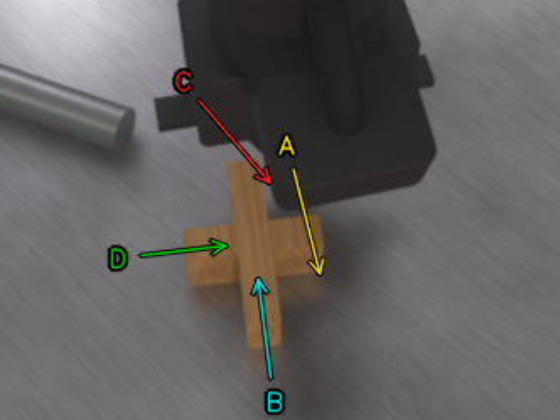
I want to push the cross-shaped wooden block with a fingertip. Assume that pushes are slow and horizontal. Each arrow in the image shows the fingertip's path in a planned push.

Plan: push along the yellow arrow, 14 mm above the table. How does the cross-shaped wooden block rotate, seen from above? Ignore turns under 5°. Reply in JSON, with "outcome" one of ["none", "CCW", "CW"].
{"outcome": "CW"}
